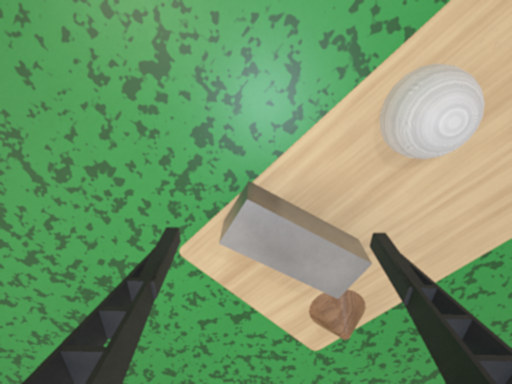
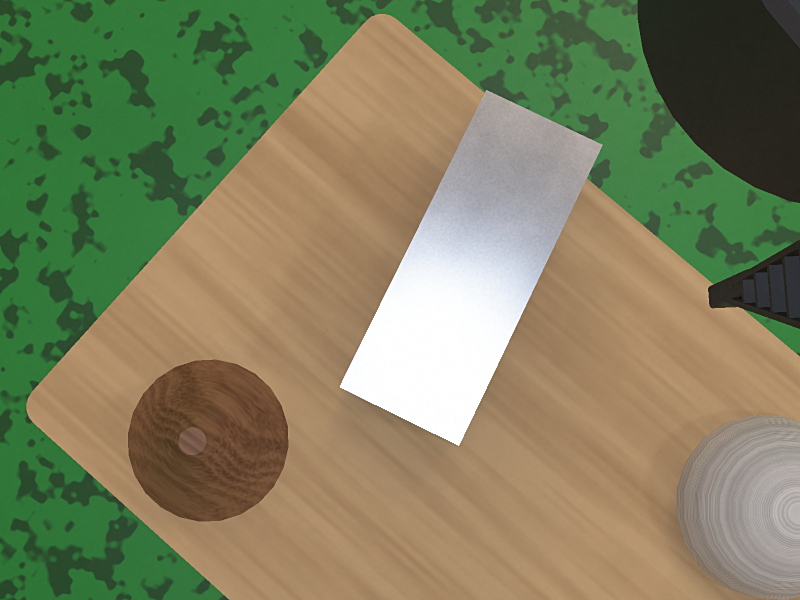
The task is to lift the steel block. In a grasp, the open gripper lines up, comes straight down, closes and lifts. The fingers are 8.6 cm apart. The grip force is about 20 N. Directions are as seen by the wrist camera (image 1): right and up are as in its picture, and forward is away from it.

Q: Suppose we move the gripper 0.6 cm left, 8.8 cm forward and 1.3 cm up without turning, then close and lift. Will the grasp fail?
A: Yes

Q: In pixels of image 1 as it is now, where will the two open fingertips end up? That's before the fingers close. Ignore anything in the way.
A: (204, 199) and (315, 202)

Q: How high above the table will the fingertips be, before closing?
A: 1.7 cm
